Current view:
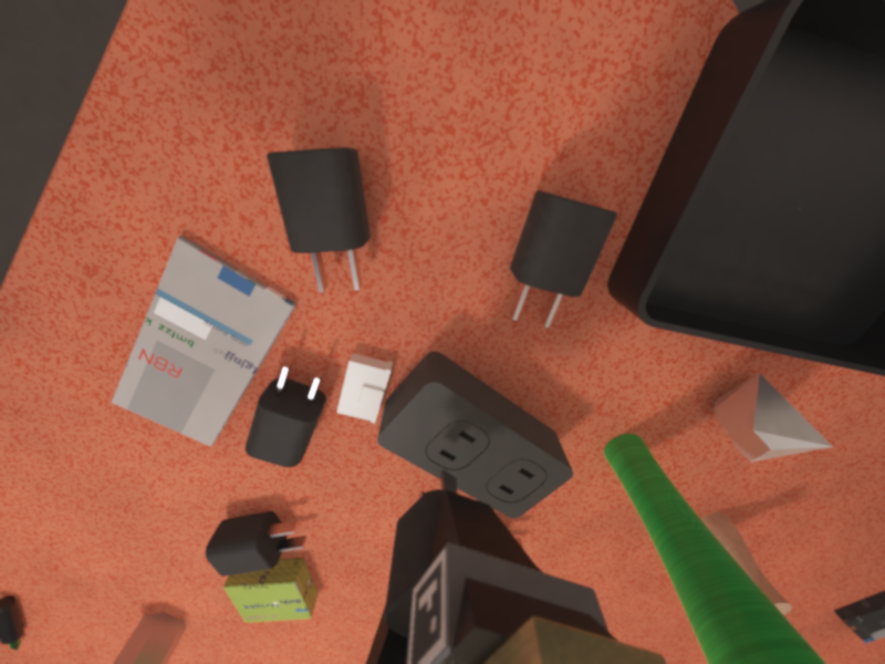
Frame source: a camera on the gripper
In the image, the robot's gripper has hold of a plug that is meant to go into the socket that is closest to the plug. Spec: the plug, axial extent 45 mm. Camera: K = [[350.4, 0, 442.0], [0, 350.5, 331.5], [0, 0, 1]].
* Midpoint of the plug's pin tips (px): (437, 484)
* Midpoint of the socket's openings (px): (457, 446)
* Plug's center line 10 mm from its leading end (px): (437, 506)
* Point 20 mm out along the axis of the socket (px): (460, 486)
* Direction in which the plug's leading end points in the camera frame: [-0.01, -0.35, 0.94]
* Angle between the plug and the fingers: 5°
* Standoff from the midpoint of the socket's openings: 1.6 cm
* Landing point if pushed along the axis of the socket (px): (437, 452)
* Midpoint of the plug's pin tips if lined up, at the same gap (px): (459, 478)
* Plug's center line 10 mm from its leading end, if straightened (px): (437, 508)

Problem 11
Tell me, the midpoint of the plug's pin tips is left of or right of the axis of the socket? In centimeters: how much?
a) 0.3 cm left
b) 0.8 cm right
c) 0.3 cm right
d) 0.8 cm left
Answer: d

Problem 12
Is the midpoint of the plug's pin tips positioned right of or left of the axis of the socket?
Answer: Left

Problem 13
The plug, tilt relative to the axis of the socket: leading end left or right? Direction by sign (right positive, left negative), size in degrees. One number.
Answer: 0

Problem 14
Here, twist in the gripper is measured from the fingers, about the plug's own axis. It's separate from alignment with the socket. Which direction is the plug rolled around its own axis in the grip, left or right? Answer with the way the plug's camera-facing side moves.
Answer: Right

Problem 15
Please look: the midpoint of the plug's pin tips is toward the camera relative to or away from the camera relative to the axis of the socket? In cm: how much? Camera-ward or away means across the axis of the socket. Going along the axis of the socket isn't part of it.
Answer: Away, 0.3 cm

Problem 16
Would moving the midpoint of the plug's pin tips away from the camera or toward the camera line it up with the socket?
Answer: Toward

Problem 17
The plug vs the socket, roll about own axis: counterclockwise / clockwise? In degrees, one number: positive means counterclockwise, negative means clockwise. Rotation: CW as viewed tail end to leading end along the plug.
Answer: -1
